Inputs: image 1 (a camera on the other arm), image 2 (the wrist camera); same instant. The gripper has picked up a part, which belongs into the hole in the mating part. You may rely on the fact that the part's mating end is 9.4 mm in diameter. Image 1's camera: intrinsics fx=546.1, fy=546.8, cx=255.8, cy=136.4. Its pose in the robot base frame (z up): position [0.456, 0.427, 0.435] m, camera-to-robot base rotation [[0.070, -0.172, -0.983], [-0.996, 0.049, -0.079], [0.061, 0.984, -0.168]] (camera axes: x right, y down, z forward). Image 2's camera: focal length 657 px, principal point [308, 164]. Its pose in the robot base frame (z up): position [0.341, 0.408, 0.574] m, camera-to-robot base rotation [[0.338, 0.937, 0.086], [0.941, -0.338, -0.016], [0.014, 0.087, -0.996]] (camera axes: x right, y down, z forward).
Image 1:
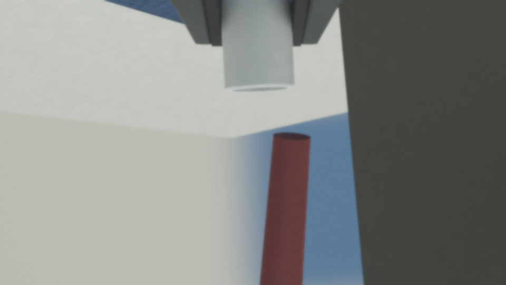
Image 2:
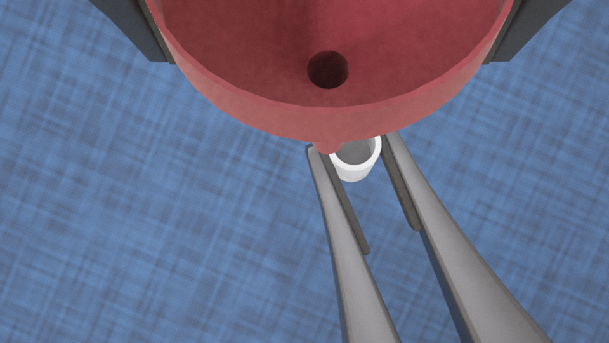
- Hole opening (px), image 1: [259, 89]
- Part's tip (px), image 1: [291, 136]
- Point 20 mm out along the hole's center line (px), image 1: [265, 192]
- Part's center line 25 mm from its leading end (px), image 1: [283, 254]
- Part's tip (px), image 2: [327, 139]
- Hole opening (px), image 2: [354, 143]
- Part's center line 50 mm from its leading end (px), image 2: [328, 39]
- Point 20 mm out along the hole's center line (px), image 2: [355, 133]
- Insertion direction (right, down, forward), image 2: [0.05, 0.09, 1.00]
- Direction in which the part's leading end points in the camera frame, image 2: [0.03, 0.30, 0.95]
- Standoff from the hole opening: 9.3 mm
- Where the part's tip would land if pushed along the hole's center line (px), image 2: [328, 144]
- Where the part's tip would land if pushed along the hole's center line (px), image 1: [289, 89]
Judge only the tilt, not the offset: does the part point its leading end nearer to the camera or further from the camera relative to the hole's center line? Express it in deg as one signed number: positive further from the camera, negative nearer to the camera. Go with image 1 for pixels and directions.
-11
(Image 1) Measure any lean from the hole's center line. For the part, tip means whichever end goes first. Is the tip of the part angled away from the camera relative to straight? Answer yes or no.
no
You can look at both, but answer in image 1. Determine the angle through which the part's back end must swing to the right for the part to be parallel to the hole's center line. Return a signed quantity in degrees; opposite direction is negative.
7
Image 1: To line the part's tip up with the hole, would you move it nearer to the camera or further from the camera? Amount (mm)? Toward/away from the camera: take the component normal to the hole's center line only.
Nearer, 2.8 mm
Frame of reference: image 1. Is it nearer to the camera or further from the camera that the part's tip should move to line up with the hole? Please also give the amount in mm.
Nearer, 2.8 mm
